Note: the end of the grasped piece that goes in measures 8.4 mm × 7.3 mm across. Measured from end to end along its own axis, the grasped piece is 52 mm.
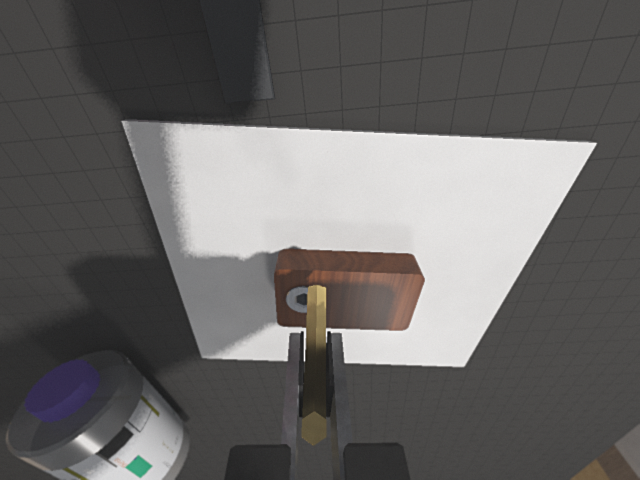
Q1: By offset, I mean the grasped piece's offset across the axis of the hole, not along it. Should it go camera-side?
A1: No.
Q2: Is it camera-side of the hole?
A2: Yes.
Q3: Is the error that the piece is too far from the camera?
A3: No
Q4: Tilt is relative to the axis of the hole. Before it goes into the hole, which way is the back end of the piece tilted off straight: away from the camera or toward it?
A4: The back end is tilted 19° away from the camera.
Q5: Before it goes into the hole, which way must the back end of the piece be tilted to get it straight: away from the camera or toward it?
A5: The back end must be tilted 19° toward the camera.
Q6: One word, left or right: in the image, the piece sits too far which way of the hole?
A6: right
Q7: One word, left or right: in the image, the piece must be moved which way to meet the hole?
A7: left
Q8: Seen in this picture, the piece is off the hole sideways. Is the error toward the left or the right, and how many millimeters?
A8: Toward the right, 6 mm
